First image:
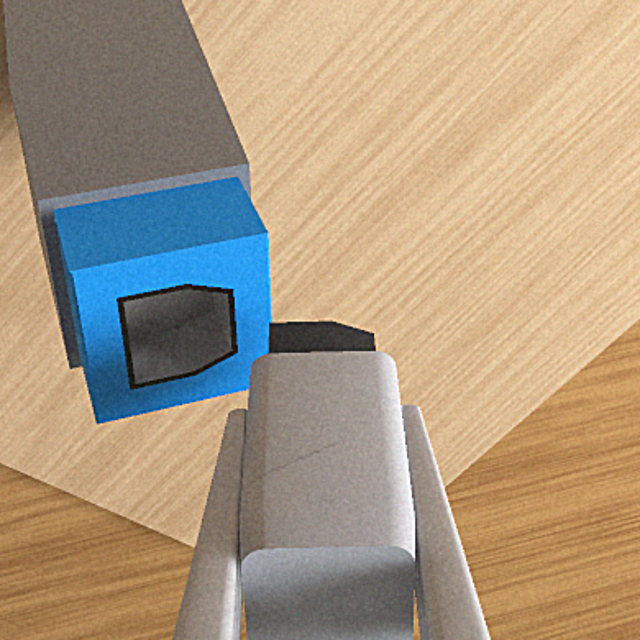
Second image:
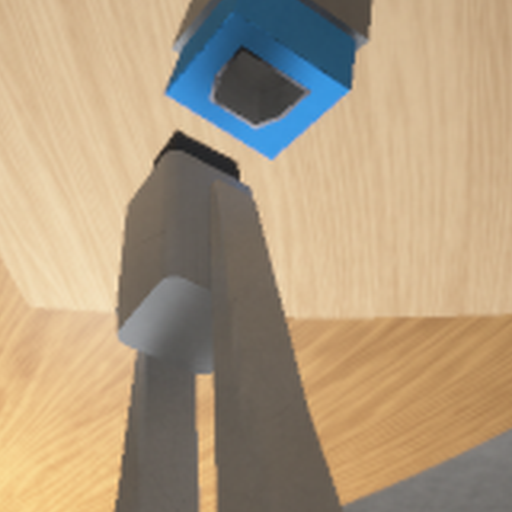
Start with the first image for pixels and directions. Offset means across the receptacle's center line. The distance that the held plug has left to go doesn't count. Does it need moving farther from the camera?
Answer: No.

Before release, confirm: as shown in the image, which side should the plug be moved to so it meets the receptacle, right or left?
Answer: Left

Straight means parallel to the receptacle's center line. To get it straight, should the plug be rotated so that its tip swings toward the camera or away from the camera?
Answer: Toward the camera

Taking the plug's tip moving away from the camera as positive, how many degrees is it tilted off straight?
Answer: 10.2°

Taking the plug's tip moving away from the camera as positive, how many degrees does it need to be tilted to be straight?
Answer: -10.2°

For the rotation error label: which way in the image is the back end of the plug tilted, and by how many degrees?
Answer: Left, 15.8°

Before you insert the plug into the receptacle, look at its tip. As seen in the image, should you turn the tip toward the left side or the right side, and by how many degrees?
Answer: The left side, 15.8 degrees
